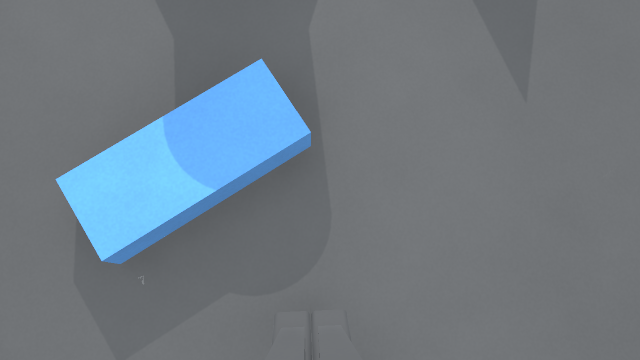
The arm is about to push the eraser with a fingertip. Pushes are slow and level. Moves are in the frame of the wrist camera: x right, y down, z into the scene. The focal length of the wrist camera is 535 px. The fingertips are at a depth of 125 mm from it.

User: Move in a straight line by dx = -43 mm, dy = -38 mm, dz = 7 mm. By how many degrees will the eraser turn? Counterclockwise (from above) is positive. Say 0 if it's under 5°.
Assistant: -37

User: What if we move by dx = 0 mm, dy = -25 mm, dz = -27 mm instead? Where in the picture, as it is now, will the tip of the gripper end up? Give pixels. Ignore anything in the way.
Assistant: [308, 227]
